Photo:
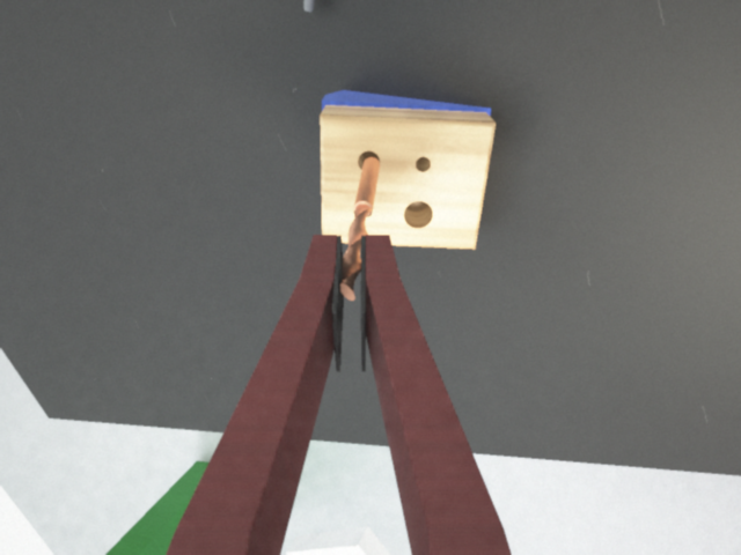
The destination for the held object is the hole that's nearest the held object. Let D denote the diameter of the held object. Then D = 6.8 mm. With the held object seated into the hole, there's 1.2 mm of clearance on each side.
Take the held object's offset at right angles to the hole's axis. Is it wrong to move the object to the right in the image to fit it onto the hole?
Yes
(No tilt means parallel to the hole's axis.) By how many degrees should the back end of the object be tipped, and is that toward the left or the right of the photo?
3°, toward the right.
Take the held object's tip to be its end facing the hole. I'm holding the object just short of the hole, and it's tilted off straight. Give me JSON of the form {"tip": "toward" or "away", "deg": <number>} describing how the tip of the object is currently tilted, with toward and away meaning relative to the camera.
{"tip": "toward", "deg": 10}
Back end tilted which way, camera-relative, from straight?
Away from the camera.
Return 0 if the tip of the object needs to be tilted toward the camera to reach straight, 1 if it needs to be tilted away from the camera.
1
